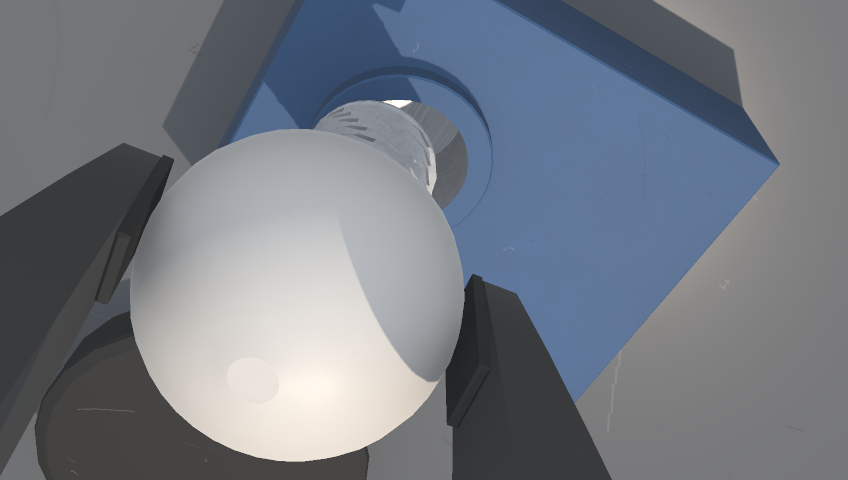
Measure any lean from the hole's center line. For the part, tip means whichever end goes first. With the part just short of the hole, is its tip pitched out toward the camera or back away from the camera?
Back away from the camera
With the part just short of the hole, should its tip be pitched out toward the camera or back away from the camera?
Out toward the camera
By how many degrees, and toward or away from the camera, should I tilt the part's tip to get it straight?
7 degrees, toward the camera.
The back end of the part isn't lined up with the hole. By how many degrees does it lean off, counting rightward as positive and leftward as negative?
-9°
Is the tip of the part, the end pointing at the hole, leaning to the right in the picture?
Yes
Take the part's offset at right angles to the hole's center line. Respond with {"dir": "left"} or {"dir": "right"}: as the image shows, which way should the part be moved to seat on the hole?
{"dir": "right"}
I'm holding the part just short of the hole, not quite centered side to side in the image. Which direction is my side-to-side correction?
Rightward.
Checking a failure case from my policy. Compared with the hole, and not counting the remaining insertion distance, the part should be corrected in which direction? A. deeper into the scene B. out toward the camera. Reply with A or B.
A
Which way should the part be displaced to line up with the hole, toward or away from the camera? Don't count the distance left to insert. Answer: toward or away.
away
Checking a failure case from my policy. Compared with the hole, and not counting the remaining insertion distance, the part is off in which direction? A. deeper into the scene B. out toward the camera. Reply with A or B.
B
